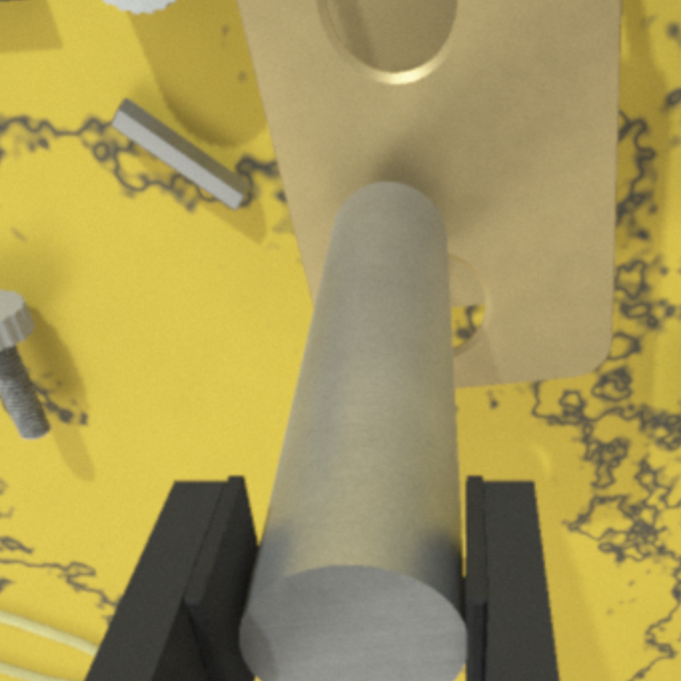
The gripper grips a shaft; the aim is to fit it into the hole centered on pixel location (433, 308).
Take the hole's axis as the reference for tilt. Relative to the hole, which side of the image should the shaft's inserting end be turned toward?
Right

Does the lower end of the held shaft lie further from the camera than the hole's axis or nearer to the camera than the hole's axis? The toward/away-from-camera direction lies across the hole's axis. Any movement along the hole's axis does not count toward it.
Nearer

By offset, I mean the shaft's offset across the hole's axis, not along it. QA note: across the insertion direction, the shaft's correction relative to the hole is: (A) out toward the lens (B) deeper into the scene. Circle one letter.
B

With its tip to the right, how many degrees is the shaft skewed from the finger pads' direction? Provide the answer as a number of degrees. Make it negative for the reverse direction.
-1.6

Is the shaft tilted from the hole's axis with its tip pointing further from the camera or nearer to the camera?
Further

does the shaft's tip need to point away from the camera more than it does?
no
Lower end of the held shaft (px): [389, 242]
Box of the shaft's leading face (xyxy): [332, 181, 447, 297]
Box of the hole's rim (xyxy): [381, 257, 485, 354]
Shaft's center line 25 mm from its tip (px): [385, 291]
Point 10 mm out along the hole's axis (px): [432, 328]
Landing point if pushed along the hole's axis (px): [392, 224]
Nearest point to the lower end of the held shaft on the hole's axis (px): [432, 328]
